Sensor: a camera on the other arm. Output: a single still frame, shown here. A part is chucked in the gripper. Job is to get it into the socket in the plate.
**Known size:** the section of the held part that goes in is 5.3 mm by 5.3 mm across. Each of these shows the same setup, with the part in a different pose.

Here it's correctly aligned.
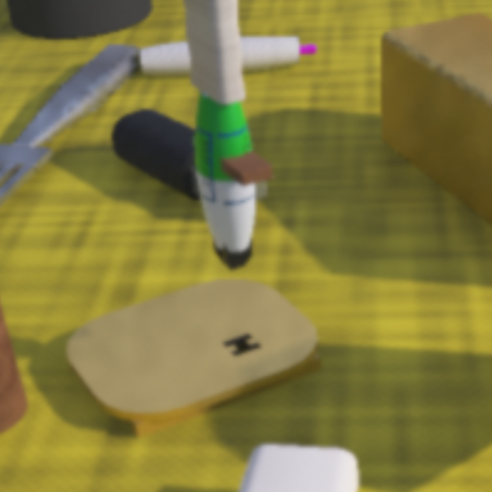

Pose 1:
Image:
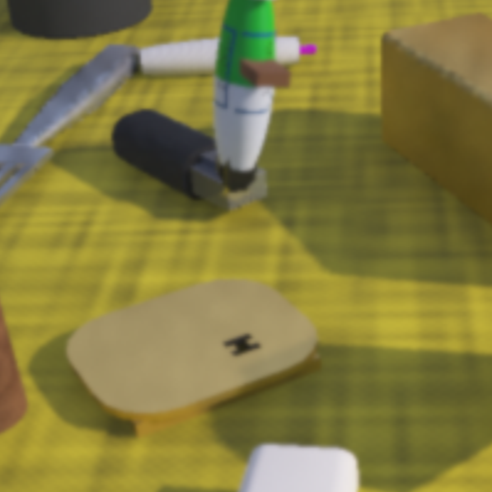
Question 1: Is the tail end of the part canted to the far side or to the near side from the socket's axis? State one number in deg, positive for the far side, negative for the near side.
4
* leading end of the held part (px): [234, 189]
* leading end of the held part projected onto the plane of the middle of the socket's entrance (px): [249, 353]

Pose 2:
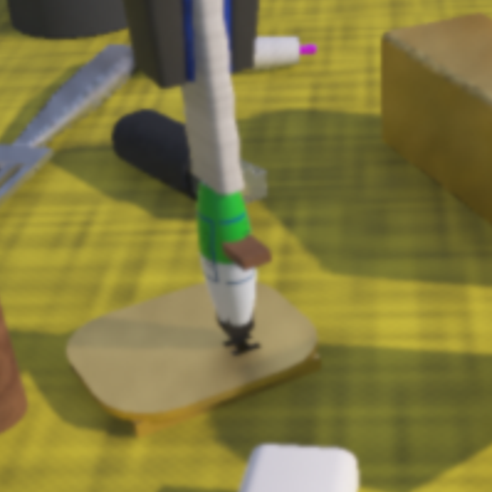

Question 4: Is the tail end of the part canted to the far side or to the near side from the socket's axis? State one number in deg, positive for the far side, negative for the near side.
-1
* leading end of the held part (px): [237, 336]
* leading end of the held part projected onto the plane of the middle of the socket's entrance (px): [237, 341]
